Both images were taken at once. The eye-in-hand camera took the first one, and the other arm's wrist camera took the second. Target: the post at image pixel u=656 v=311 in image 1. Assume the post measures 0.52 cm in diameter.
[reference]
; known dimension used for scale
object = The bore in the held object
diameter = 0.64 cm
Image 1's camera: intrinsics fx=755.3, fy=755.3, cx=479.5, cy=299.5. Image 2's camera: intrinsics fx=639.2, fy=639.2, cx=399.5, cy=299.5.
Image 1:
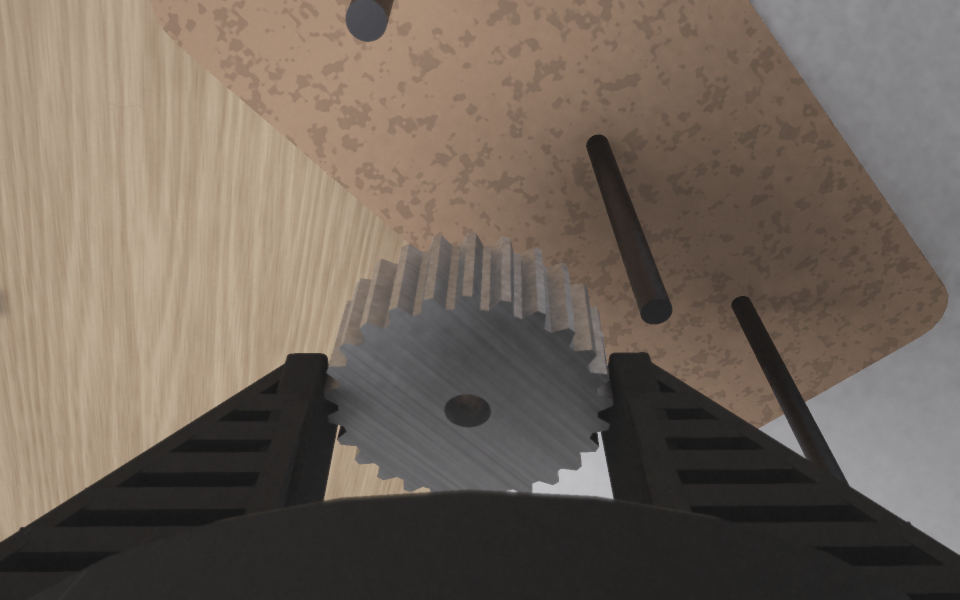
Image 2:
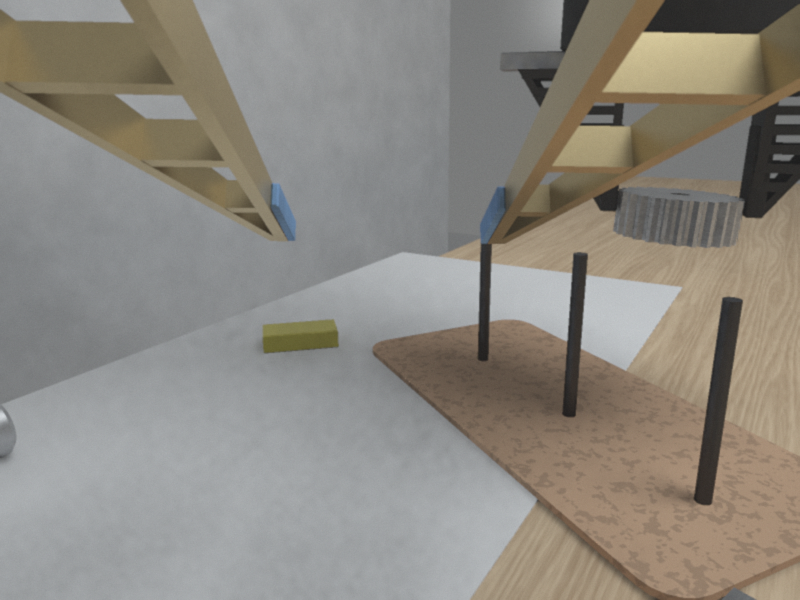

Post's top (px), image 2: (580, 253)
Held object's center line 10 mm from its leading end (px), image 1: (468, 389)
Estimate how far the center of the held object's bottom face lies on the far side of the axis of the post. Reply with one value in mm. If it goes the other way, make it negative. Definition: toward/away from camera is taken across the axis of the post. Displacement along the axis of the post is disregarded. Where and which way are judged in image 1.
-7.0
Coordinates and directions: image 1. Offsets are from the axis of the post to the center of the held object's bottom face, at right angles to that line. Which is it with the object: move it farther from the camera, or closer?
Move it farther from the camera, 7.0 mm.
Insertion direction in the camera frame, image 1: [-0.02, -0.59, 0.81]
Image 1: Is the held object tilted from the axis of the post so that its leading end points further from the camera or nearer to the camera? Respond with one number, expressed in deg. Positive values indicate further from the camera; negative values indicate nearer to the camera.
-1
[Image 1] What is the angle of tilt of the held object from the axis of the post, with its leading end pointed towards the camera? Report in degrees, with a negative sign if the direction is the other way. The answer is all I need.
1
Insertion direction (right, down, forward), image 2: [0.01, 0.96, 0.30]
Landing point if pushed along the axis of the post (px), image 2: (670, 259)
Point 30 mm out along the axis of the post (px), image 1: (705, 451)
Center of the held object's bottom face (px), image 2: (672, 235)
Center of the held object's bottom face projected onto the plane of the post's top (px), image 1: (470, 310)
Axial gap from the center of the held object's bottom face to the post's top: 8.2 mm
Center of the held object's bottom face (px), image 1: (471, 343)
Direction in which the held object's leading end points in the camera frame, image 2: [-0.05, 0.96, 0.29]
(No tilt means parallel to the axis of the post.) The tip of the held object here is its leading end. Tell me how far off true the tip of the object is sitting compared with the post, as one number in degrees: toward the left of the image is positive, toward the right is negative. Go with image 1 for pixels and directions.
-3°
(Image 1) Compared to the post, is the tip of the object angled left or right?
Right.
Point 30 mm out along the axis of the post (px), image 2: (586, 169)
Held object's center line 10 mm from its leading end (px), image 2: (677, 206)
